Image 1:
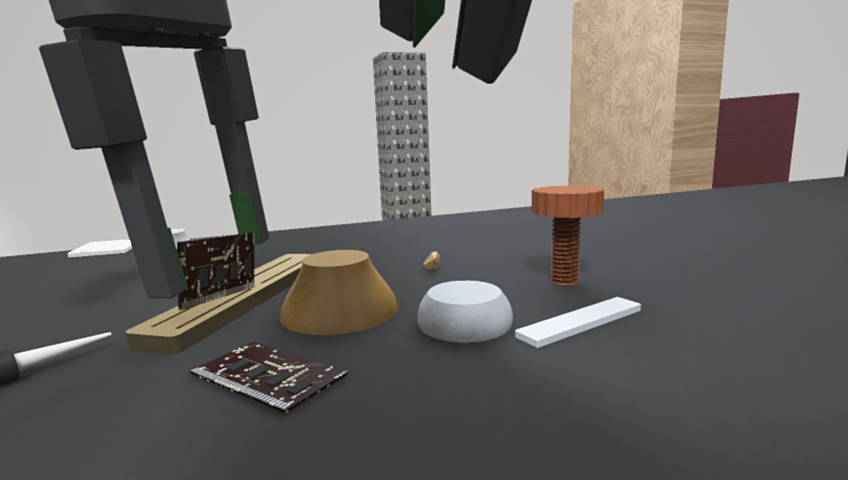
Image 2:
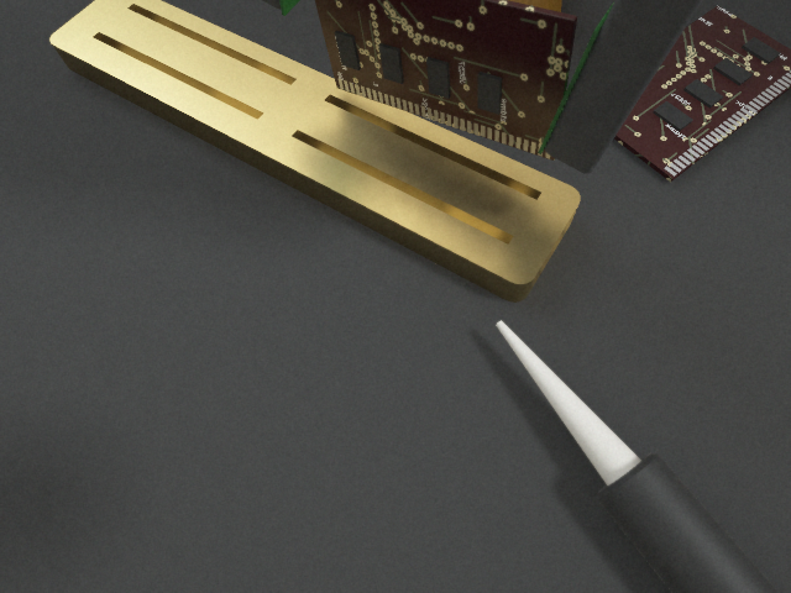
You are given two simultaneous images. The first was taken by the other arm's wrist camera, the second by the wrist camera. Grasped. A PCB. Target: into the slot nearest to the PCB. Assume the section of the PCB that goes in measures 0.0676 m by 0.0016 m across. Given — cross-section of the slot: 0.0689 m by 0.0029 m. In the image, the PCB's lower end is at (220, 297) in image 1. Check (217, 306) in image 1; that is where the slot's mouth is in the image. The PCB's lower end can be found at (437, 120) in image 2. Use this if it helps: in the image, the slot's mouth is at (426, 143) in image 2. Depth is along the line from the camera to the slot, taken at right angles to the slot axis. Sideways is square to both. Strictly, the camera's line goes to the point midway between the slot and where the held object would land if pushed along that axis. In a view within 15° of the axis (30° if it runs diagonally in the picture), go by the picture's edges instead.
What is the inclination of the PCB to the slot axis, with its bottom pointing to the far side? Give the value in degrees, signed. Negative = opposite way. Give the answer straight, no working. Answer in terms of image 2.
-6
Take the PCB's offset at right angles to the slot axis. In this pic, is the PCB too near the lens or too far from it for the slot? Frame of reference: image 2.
Too far
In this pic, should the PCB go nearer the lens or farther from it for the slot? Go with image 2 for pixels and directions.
Nearer
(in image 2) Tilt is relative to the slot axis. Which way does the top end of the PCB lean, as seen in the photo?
Left
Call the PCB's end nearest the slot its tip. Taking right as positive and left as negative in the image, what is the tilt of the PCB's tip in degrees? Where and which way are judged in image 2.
5°
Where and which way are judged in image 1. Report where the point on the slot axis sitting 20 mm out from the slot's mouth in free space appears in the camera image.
(213, 275)
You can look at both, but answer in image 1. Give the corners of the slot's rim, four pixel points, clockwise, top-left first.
(174, 328), (249, 288), (252, 288), (178, 328)
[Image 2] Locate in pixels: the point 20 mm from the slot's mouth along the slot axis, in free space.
(427, 88)
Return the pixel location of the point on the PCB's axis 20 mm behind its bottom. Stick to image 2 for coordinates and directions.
(432, 54)
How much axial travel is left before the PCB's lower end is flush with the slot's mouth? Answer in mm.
6.3 mm
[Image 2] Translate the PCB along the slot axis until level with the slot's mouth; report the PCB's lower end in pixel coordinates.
(437, 136)
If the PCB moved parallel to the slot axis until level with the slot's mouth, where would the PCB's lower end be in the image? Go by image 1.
(221, 307)
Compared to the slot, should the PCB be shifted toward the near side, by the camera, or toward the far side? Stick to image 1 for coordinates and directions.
Toward the far side, 3.2 mm.
